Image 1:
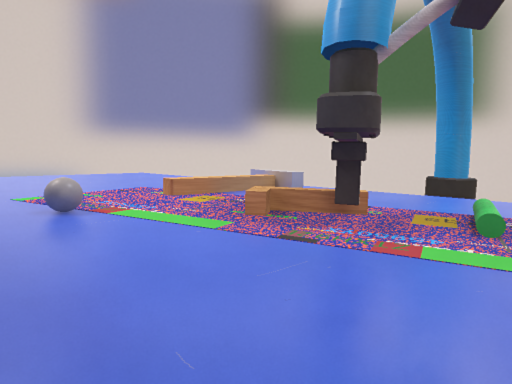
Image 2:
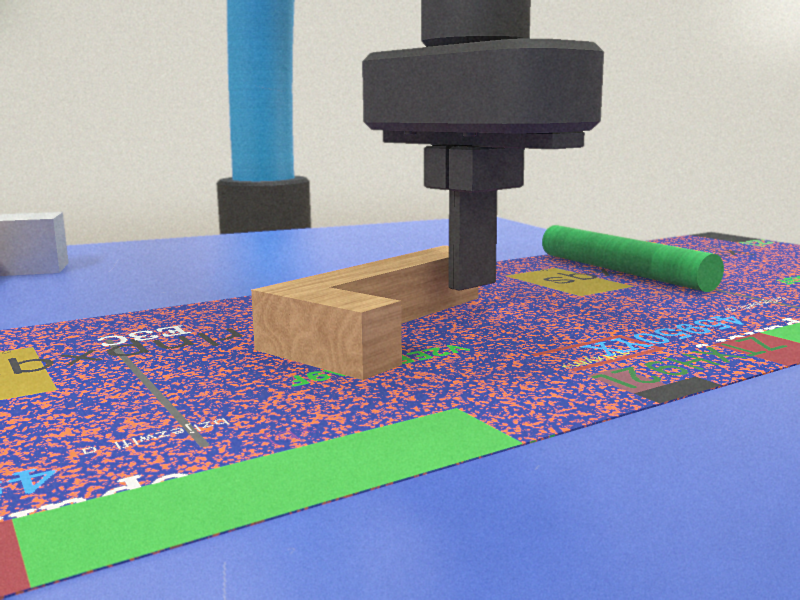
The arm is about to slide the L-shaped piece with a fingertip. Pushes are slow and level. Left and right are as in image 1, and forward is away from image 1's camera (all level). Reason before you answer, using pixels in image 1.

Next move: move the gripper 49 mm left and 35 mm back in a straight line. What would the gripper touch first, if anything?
Path of the gripper's tip: (346, 204) to (300, 208)
Height above the table: 11 mm to 11 mm
Nothing is in the way.
Answer: Nothing
